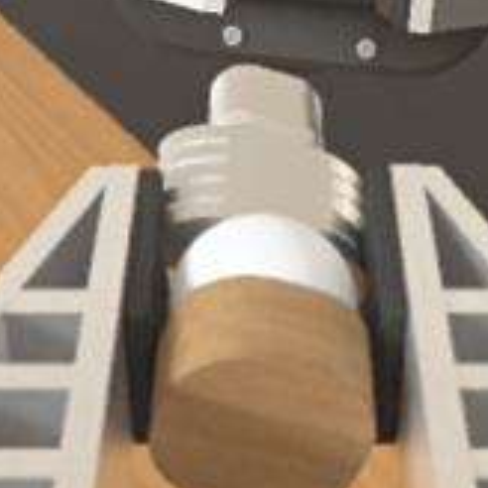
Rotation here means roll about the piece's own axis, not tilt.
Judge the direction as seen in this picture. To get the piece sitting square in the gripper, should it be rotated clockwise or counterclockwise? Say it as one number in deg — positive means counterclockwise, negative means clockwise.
18.8
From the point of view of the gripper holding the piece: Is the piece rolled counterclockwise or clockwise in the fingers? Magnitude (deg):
Clockwise, 18.8°
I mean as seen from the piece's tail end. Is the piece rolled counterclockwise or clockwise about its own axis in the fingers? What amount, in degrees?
Clockwise, 18.8°
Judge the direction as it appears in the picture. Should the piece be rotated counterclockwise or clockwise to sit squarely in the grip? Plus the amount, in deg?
Counterclockwise, 18.8°
